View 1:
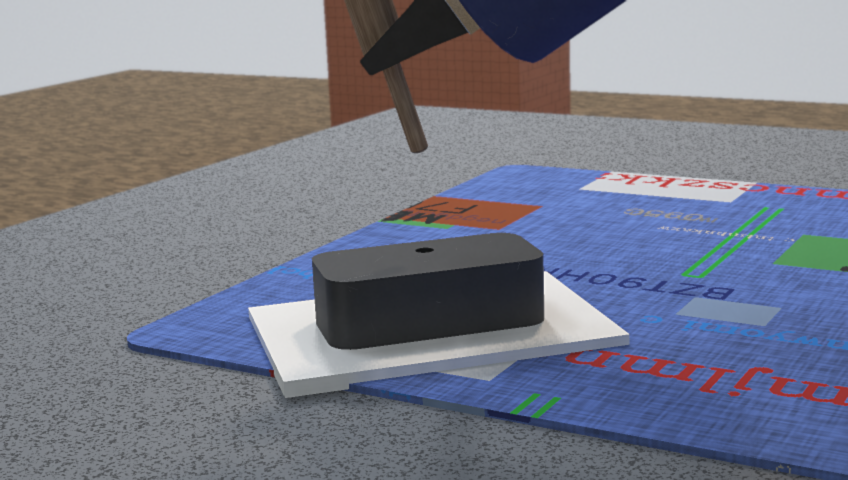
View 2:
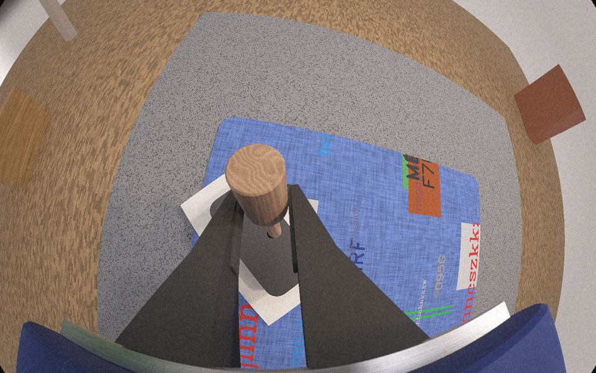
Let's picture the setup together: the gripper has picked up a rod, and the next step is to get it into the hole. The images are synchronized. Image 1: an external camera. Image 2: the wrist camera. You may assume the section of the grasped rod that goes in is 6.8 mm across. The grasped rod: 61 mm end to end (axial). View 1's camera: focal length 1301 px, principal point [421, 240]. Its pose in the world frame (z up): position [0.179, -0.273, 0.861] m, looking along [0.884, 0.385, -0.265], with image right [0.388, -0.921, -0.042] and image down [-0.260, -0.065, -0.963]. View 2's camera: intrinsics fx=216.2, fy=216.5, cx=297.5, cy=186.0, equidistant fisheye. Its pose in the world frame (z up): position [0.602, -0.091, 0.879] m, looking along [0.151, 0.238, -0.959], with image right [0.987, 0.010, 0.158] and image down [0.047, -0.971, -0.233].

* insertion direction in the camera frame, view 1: [0.04, 0.96, 0.27]
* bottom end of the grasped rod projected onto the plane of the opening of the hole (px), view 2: [272, 233]
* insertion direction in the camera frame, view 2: [-0.16, 0.23, 0.96]
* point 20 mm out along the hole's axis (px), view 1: [422, 198]
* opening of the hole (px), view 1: [424, 250]
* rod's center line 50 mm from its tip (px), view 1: [375, 20]
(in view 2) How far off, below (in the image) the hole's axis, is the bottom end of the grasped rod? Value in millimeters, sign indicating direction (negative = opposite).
0.0
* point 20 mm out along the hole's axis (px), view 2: [273, 232]
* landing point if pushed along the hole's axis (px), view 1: [424, 250]
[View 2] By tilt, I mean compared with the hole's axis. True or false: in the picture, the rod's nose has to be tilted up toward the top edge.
True
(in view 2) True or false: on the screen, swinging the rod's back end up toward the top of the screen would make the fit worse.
True
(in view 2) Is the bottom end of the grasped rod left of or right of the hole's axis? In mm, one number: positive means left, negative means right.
0.0
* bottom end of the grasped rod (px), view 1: [420, 151]
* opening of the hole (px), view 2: [272, 233]
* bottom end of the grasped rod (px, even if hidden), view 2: [274, 231]
